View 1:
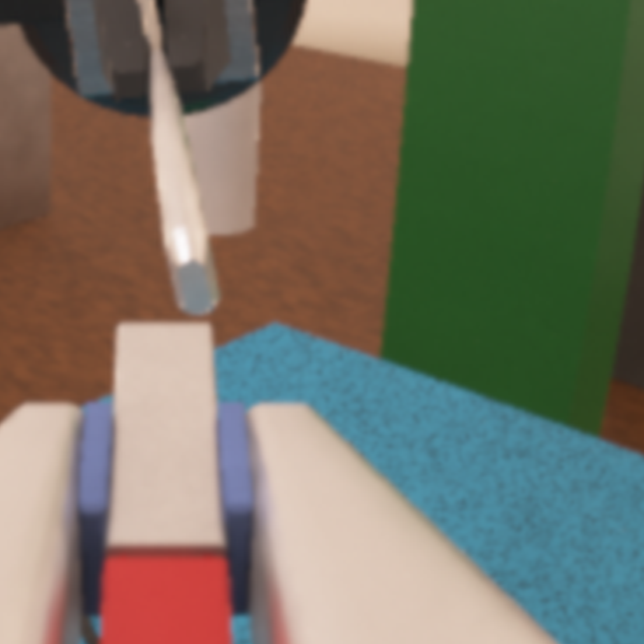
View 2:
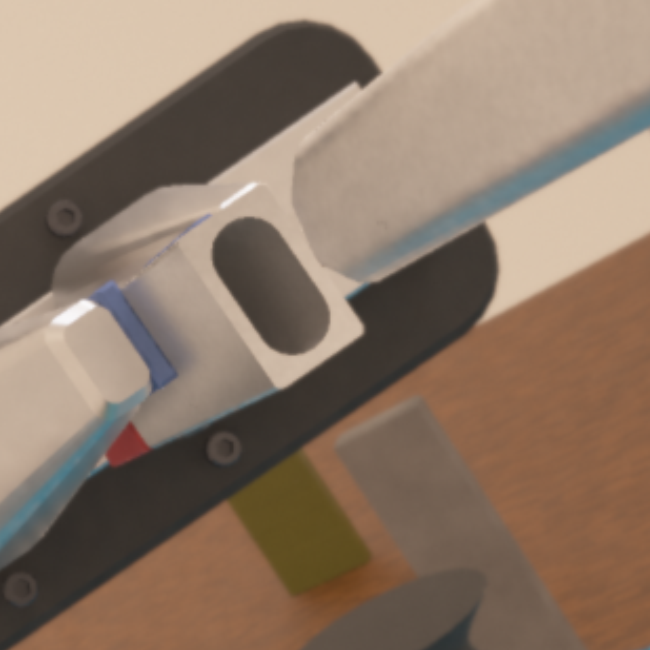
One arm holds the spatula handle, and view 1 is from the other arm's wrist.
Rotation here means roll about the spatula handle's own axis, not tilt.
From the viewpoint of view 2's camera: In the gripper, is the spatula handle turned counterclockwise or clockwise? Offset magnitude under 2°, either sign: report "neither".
Clockwise

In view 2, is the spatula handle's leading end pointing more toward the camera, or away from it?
Away
